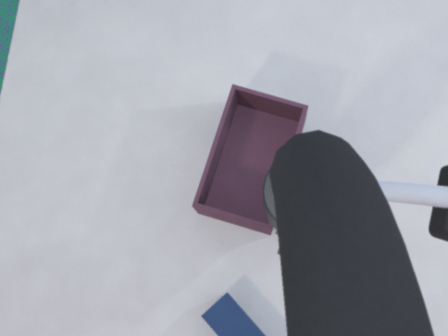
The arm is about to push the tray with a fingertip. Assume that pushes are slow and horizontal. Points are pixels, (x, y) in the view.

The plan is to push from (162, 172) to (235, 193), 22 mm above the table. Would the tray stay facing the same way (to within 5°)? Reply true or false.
false
